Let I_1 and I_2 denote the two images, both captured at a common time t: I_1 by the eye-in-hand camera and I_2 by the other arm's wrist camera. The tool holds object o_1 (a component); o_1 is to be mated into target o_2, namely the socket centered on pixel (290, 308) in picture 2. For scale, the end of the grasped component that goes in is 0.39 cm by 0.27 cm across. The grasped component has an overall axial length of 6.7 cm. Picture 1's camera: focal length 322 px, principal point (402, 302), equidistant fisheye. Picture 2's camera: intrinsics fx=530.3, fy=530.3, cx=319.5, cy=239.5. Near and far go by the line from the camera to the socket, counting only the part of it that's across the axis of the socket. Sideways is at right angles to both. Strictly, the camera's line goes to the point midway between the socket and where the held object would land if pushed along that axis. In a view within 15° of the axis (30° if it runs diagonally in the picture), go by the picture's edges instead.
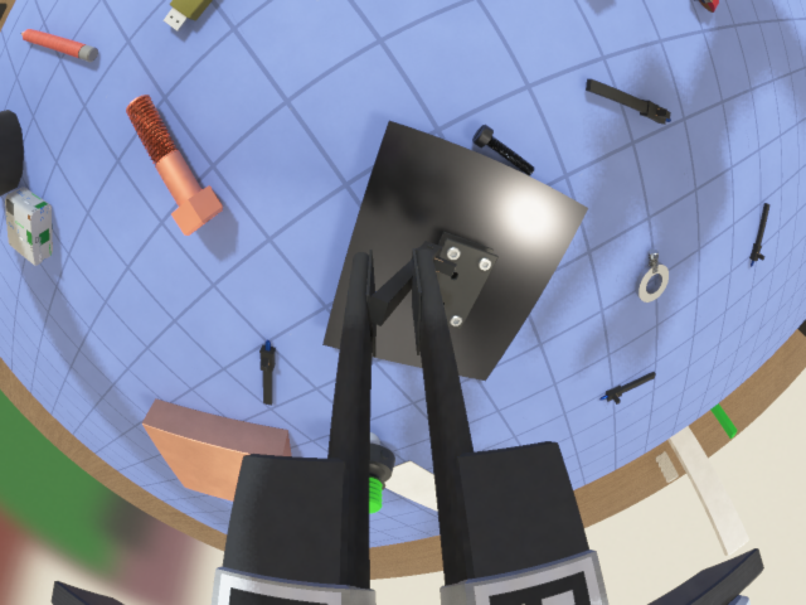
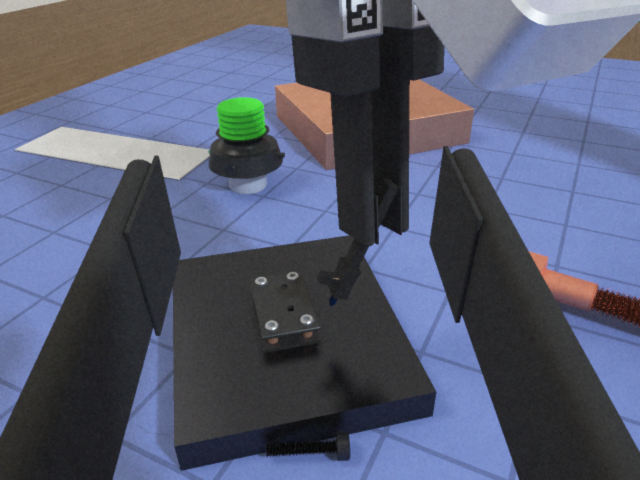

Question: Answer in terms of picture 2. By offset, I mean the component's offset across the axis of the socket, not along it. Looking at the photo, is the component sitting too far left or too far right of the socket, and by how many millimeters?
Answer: Too far right, 19 mm
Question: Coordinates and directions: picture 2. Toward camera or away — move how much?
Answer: 9 mm away from the camera.
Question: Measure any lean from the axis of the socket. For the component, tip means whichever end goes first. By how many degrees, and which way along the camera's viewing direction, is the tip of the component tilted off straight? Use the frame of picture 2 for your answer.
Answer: 2° toward the camera
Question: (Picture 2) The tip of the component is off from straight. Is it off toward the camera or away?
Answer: toward
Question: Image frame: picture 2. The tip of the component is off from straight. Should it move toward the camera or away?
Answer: away
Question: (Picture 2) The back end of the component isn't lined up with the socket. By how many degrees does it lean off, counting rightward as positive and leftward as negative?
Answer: +22°
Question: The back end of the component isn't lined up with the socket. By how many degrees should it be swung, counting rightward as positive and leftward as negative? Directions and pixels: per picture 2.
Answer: -22°
